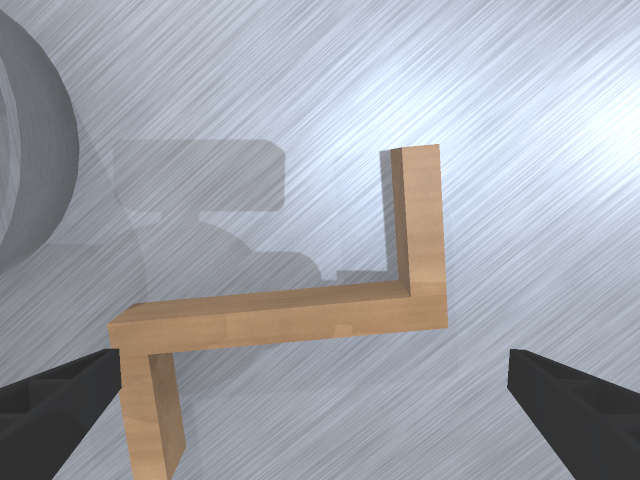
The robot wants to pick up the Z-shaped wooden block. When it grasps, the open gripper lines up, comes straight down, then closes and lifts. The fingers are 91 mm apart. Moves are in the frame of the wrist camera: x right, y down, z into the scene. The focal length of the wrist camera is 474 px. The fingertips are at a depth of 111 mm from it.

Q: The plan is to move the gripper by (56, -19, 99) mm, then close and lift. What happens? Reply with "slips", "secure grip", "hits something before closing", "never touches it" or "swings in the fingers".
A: secure grip

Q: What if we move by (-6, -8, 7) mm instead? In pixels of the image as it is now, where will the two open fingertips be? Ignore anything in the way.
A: (107, 330) and (473, 330)

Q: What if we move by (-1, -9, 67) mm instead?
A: (193, 296) and (435, 296)

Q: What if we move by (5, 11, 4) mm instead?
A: (149, 408) and (524, 408)

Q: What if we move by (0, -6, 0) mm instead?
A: (122, 341) and (509, 341)
